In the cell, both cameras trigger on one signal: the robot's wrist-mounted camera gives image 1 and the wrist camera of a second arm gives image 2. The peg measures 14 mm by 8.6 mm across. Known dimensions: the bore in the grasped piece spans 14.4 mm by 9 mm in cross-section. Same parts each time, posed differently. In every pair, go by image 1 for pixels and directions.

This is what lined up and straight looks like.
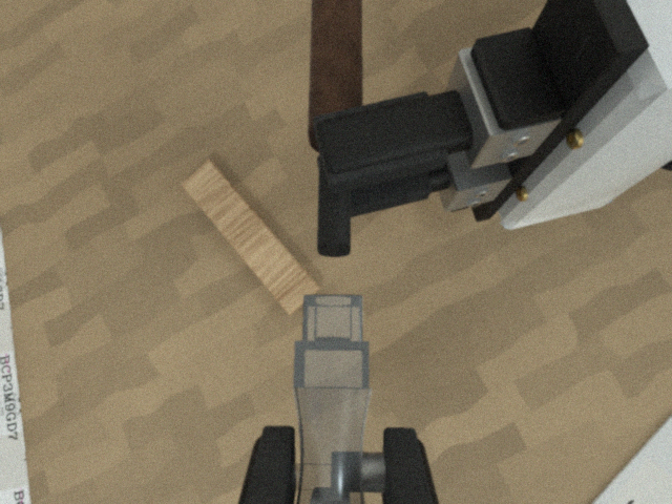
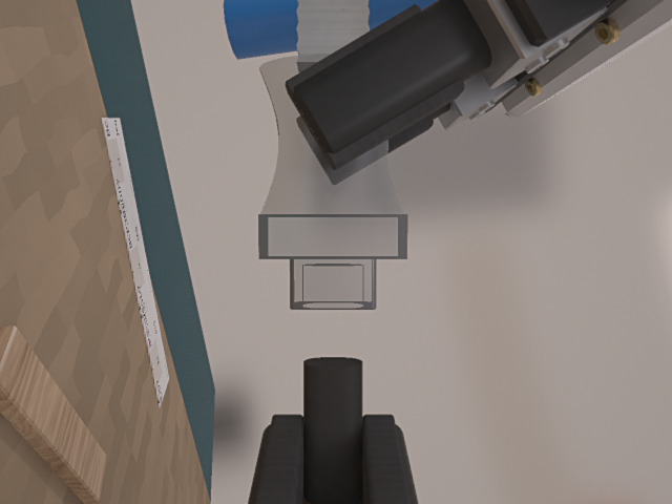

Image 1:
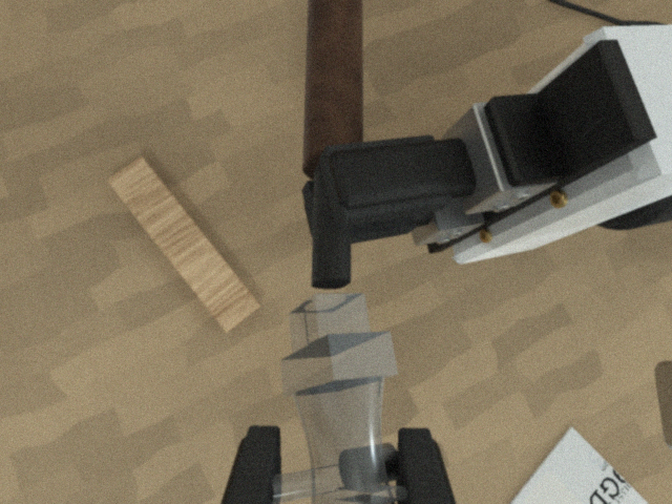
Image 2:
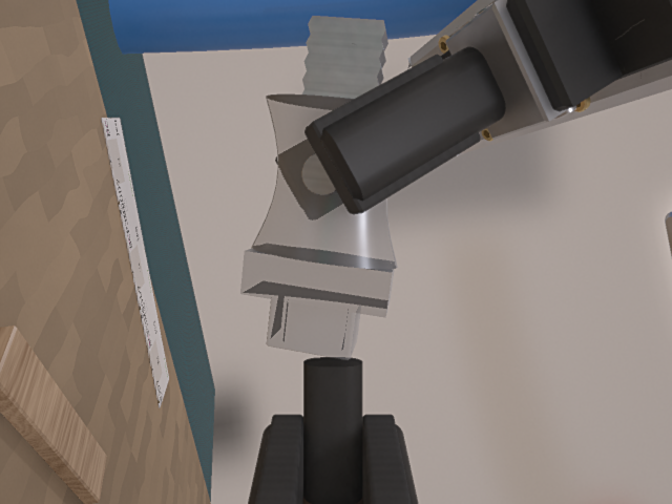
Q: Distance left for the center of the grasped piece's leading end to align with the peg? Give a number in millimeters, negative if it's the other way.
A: -1

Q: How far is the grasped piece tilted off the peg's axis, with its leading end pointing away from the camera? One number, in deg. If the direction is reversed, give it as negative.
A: 5

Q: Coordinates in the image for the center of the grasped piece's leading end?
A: (324, 303)

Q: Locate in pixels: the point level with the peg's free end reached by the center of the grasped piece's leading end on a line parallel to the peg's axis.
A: (325, 287)

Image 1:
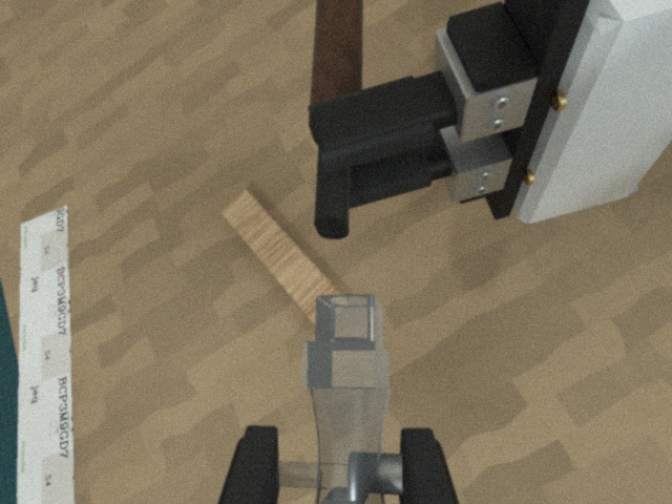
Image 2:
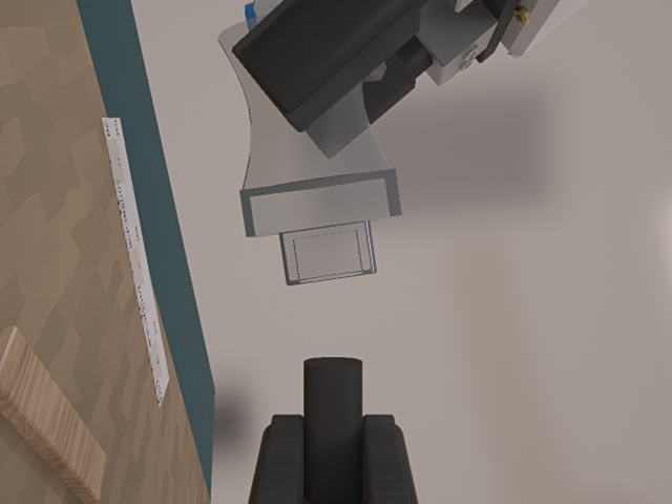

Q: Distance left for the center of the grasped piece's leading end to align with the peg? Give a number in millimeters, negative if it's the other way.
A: 6

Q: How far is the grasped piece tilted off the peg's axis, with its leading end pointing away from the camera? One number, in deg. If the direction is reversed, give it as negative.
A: -8

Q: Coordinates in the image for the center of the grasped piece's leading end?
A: (350, 301)

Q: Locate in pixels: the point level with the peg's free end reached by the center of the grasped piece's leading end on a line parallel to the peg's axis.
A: (352, 228)

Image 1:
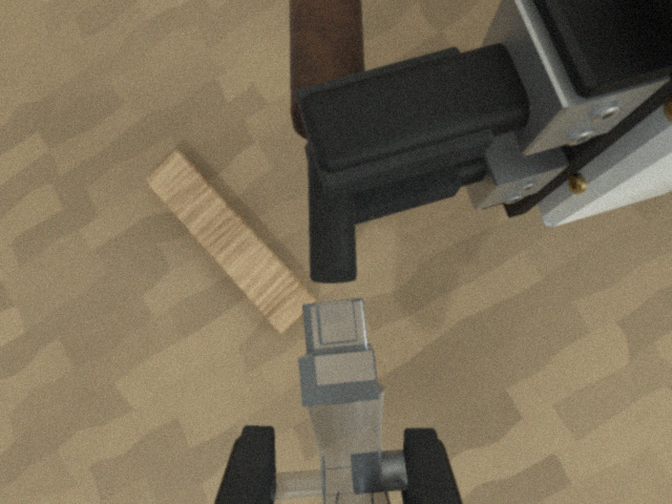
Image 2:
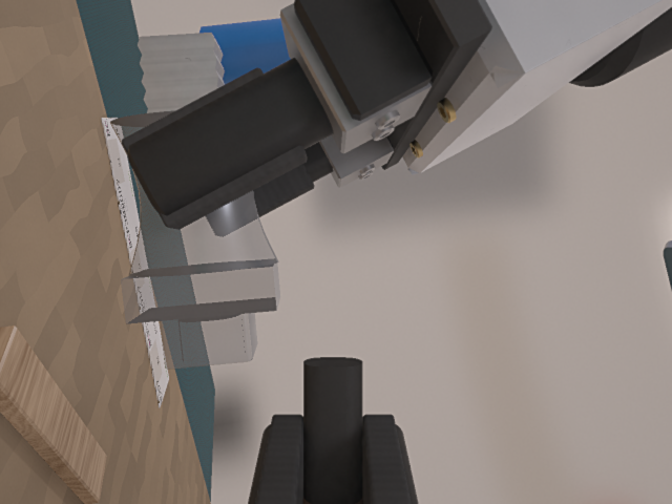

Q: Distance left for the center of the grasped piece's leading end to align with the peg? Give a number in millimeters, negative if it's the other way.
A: 0

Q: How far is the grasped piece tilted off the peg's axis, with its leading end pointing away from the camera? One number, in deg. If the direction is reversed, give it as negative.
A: -4

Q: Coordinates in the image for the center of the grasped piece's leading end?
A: (334, 302)

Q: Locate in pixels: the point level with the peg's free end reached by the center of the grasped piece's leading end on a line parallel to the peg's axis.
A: (334, 297)

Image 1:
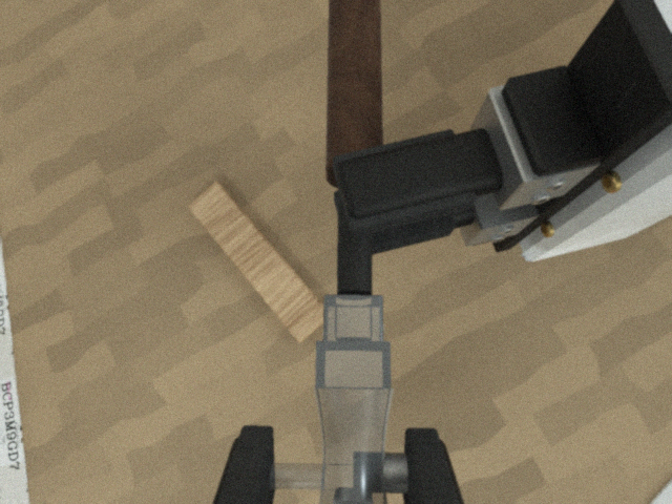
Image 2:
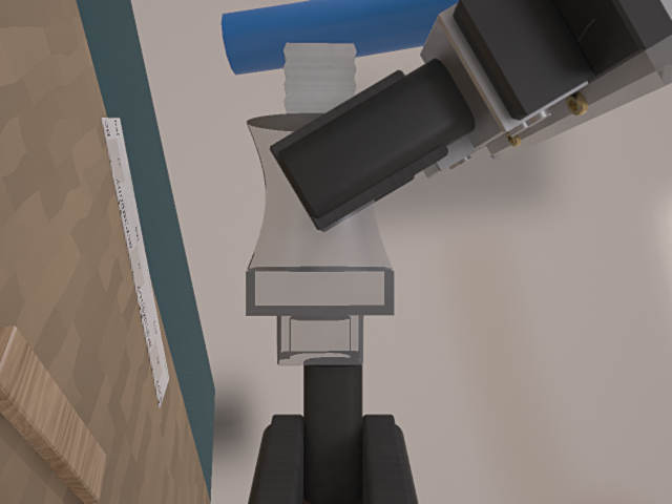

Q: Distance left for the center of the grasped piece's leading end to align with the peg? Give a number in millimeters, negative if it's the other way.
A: 0

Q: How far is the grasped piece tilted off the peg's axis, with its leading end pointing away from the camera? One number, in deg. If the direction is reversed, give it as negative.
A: 0

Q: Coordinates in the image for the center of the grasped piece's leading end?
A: (353, 301)

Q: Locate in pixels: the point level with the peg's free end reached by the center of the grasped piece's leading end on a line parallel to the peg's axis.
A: (353, 297)
